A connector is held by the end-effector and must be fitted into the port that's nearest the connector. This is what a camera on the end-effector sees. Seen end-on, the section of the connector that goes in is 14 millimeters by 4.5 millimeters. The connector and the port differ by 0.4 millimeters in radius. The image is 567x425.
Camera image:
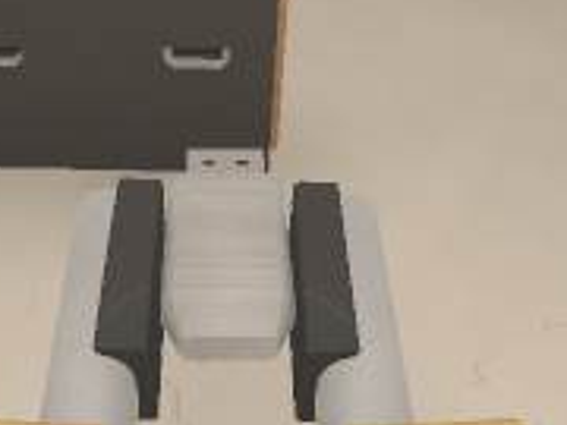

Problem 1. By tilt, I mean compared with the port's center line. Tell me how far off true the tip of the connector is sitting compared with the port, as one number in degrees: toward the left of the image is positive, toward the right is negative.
2°

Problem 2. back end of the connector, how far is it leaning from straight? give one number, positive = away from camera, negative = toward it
-4°

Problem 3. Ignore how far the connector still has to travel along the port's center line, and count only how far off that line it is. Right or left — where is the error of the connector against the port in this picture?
Right

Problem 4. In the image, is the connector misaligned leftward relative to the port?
No

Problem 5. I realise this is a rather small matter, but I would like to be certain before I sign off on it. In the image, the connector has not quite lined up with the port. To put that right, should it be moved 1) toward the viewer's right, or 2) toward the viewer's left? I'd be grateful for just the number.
2
